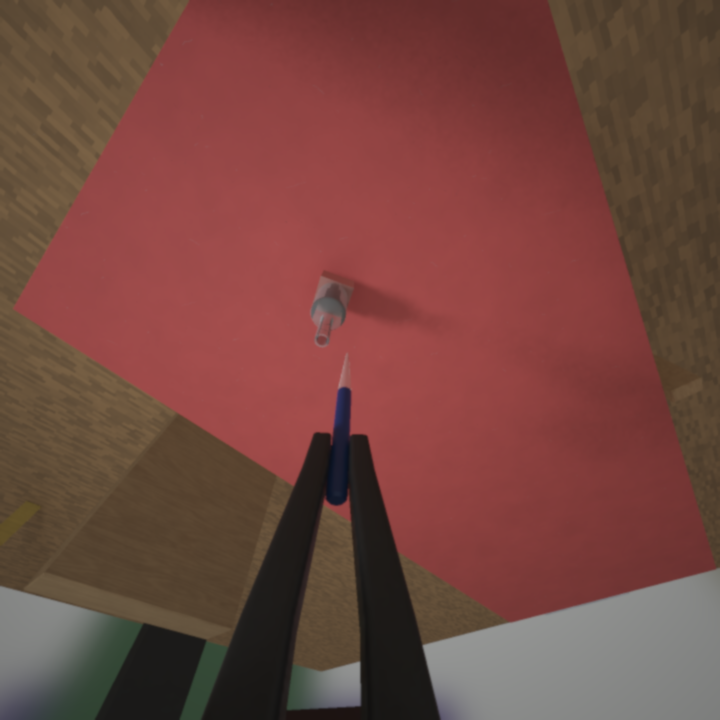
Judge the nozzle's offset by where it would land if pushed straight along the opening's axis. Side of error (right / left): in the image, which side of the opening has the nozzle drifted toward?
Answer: Right
